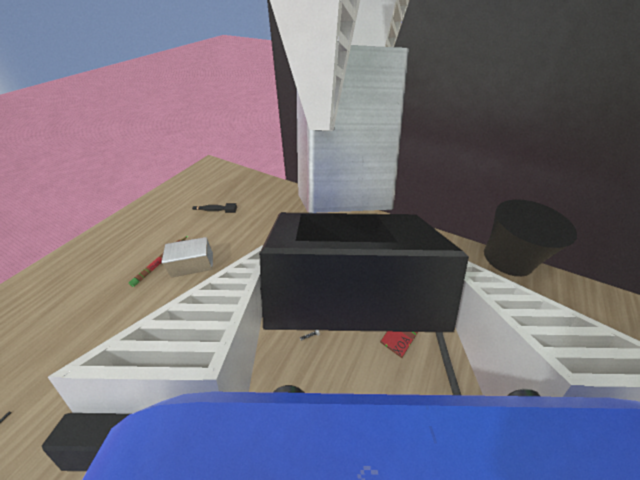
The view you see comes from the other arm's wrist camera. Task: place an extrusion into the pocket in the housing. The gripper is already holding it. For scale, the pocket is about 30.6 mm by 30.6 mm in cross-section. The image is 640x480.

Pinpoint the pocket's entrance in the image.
[342, 226]

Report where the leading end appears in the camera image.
[341, 200]

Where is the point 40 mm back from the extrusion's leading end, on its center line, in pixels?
[345, 83]

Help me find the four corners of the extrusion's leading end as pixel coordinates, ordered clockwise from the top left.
[297, 193], [365, 191], [395, 209], [308, 213]

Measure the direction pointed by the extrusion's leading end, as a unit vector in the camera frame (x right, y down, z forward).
[-0.01, 0.95, 0.32]

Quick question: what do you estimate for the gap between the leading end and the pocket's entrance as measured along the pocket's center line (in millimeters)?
6.7 mm

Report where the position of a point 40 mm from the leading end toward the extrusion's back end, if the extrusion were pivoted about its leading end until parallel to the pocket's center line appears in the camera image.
[346, 84]

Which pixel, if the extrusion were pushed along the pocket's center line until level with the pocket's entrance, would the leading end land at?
[340, 217]

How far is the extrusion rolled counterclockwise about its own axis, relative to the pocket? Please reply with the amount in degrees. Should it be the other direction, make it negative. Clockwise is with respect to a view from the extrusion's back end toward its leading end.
10

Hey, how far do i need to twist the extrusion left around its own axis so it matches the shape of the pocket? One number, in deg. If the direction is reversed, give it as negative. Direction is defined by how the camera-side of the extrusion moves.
10

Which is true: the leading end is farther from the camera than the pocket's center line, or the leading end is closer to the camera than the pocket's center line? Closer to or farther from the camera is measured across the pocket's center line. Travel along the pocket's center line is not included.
farther

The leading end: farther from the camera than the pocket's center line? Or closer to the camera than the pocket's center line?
farther

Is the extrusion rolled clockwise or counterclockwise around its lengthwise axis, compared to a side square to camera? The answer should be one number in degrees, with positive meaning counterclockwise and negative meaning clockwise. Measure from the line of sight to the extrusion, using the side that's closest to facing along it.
15

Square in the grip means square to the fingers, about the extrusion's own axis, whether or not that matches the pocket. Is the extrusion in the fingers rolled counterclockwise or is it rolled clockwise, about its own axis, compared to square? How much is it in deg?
counterclockwise, 31 deg

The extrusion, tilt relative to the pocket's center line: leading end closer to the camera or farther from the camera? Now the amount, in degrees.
farther, 1 deg
